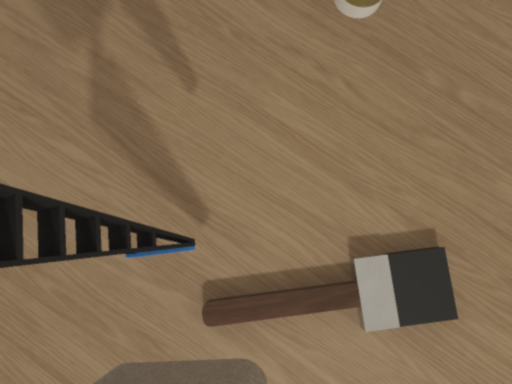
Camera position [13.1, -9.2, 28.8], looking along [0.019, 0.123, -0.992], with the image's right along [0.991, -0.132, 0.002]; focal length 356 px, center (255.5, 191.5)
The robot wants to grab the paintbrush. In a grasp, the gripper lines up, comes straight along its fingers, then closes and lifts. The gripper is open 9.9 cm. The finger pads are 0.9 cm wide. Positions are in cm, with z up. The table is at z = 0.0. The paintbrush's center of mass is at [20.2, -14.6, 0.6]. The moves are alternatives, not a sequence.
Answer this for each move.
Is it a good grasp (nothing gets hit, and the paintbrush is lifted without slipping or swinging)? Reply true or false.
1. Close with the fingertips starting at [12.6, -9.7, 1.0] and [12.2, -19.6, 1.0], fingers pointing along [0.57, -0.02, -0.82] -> true
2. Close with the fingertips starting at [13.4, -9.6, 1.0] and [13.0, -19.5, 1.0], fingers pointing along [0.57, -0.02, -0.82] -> true
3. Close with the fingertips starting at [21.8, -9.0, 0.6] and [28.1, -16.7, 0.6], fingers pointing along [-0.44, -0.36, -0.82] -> false
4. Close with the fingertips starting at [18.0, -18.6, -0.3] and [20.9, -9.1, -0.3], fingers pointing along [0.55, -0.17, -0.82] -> false
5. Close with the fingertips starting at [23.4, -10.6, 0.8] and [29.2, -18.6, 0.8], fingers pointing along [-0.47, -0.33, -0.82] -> false
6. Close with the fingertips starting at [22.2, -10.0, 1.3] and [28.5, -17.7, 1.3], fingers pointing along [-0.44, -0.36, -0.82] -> false
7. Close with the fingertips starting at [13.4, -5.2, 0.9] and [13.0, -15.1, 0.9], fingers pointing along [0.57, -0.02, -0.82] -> false
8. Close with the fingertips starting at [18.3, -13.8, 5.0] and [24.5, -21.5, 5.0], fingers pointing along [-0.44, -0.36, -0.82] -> false
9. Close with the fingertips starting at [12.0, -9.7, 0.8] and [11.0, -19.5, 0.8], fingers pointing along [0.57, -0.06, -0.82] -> true
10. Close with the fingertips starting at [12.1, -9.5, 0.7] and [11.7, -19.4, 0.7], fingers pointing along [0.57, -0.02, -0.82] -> true
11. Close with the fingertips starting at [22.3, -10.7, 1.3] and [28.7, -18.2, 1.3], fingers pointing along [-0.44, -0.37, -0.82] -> false
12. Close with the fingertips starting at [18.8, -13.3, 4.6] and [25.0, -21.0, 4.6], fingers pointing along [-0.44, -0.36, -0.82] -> false
